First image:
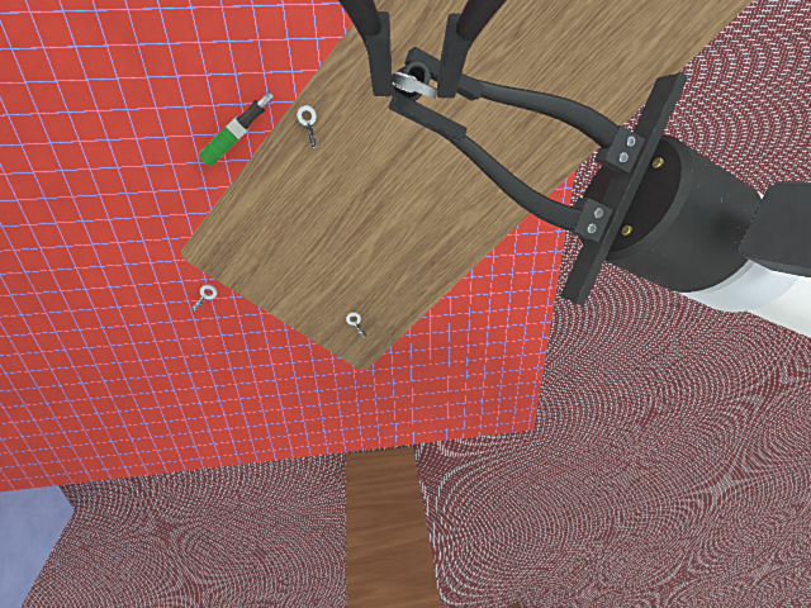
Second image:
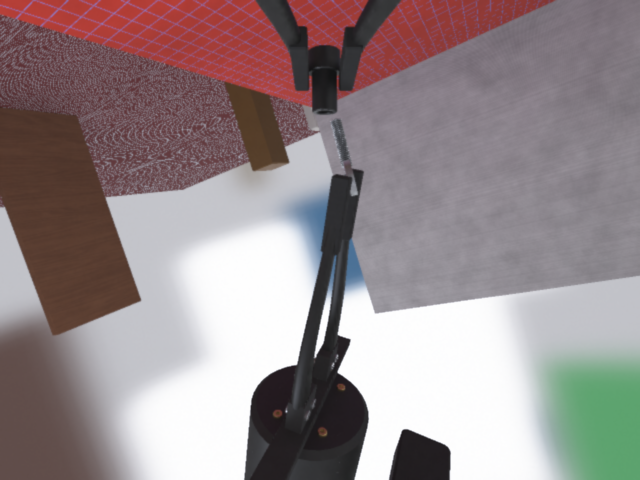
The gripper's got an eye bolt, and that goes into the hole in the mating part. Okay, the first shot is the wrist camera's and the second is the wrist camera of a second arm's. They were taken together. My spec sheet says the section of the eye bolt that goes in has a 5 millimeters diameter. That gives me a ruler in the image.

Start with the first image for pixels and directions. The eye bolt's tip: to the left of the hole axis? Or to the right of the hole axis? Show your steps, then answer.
Tip at (397, 79), hole at (417, 75)
Gap along the axis ≈ 1.8 mm
Pushed straight in, it lands at (397, 80)
Its miss has a component of 20.5 px left
Scale that way ≈ 2.62 px/mm
Offset = 20.5 / 2.62 = 7.8 mm
Answer: left
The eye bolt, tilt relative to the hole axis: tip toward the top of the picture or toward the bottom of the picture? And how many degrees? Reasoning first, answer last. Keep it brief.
Tip at (397, 79)
30 mm back along its center line: (417, 86)
If it were straight, that would be at (415, 58)
The difference has a component of 27.1 px toward the bottom of the picture
At about 3.52 px/mm, that's 27.1 / 3.52 = 7.7 mm
Its rear end leans asin(7.7 / 30) = 15° that way, so its tip points toward the top of the picture
Answer: up, 15 degrees
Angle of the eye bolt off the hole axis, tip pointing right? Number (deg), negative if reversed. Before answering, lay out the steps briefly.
Tip at (397, 79)
30 mm back along its center line: (417, 86)
If it were straight, that would be at (415, 58)
The difference has a component of 3.2 px right
At about 3.14 px/mm, that's 3.2 / 3.14 = 1.0 mm
Its rear end leans asin(1.0 / 30) = 2° that way, so its tip points left
Answer: -2
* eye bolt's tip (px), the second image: (335, 120)
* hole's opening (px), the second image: (324, 112)
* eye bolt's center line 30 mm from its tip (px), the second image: (352, 187)
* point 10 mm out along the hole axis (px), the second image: (325, 137)
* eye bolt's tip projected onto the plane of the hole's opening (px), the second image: (335, 115)
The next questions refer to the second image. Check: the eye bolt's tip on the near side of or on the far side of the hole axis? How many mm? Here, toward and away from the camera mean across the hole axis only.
far side, 6.7 mm
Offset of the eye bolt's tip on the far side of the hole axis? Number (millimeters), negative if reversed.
6.7
